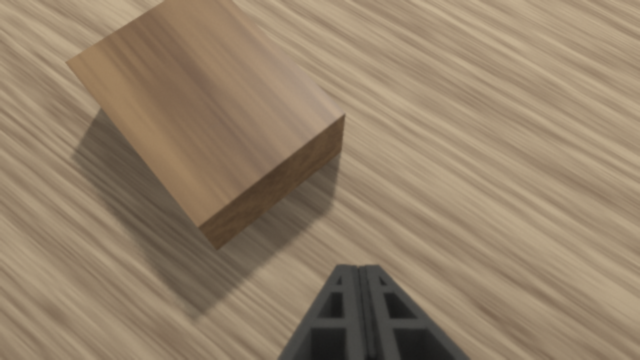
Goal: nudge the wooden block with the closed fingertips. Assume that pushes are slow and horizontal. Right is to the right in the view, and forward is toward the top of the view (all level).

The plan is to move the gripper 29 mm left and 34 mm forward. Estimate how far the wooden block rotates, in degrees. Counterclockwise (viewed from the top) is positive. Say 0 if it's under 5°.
0

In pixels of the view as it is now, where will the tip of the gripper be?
(250, 152)
